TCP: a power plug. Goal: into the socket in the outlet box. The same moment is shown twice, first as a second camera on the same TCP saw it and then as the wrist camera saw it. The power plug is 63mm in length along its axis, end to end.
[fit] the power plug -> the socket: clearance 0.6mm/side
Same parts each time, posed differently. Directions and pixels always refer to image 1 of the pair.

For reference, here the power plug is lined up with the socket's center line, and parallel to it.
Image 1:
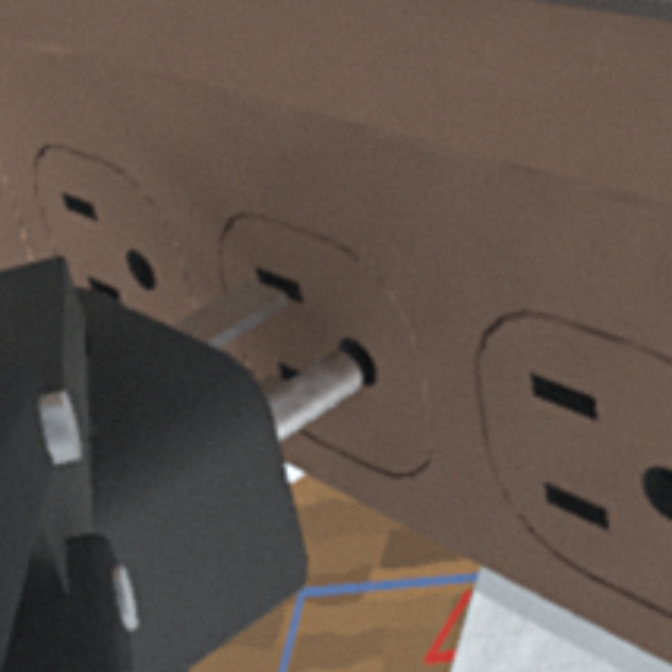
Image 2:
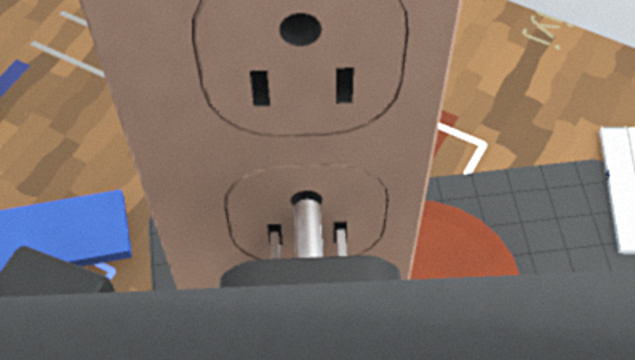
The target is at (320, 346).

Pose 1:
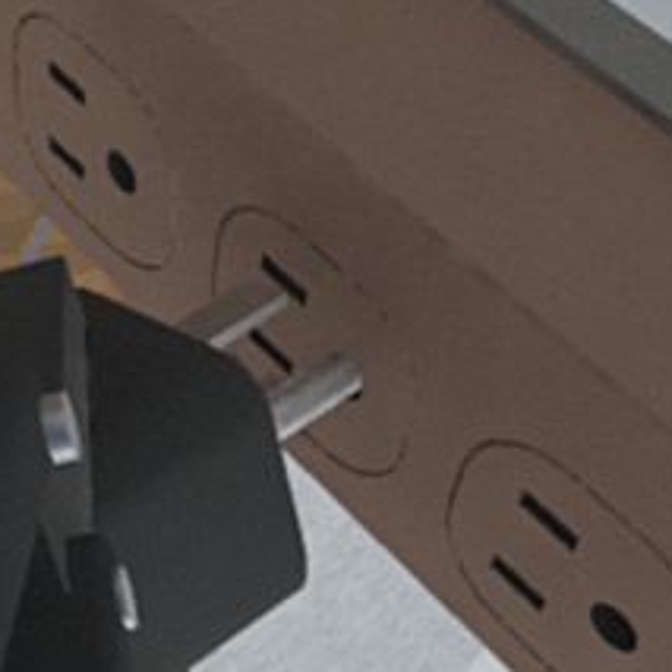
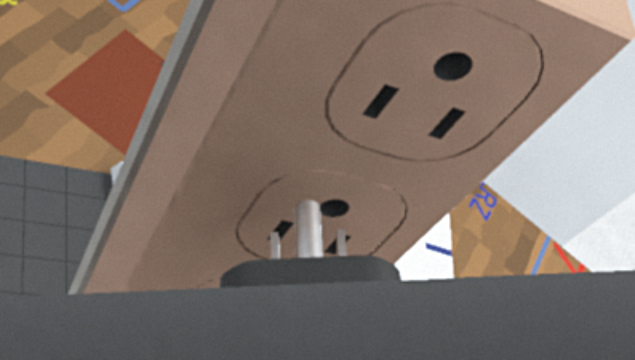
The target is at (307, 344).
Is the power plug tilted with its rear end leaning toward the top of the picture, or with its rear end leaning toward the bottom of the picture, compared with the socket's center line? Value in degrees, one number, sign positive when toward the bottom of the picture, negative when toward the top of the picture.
0

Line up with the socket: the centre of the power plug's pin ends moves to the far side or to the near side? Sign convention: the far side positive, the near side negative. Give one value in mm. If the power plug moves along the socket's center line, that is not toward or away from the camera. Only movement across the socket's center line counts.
5.6

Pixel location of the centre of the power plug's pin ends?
(312, 351)

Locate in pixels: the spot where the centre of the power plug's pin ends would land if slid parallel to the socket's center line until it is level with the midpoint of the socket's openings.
(333, 337)

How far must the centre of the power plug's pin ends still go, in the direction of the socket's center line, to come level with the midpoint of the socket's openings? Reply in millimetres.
3.2 mm

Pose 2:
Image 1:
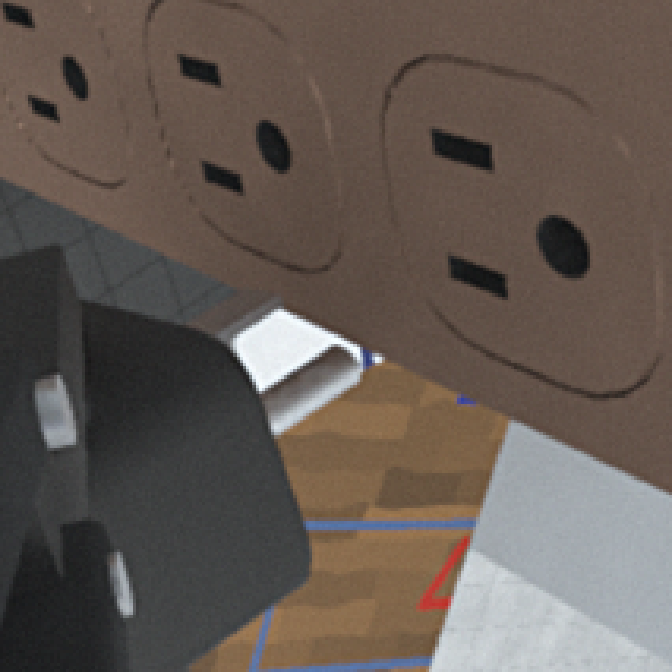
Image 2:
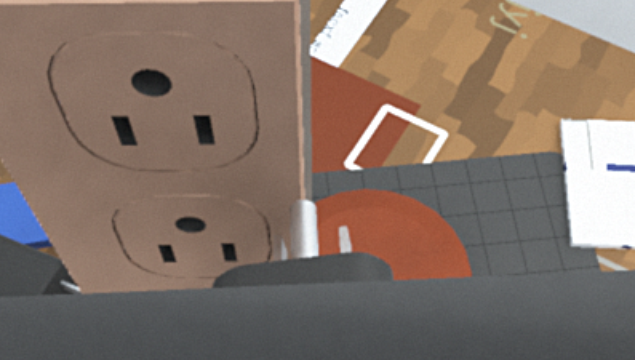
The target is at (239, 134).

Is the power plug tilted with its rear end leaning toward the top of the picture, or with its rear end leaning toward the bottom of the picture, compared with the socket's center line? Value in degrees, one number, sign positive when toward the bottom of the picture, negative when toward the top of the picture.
2

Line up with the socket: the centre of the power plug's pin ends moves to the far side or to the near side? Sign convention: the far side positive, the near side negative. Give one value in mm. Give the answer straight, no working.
-3.8

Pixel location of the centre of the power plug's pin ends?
(312, 352)

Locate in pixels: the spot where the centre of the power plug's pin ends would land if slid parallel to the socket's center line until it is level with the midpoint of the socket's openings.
(330, 342)

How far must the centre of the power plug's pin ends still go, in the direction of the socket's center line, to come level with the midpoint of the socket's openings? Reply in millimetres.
2.5 mm
